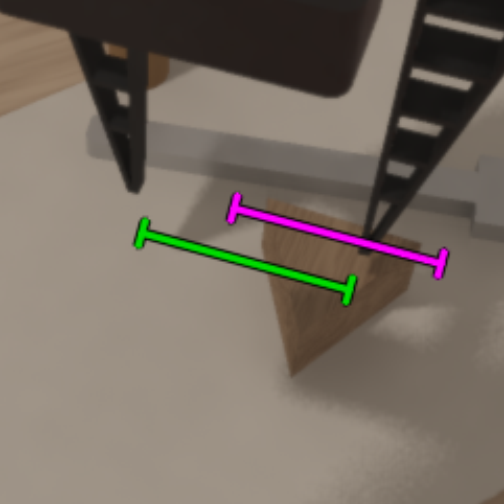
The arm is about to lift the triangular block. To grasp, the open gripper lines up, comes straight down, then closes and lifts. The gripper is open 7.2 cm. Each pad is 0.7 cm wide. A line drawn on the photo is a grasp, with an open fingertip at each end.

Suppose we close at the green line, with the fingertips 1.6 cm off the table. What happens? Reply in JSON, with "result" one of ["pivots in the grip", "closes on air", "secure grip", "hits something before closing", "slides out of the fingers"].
{"result": "hits something before closing"}
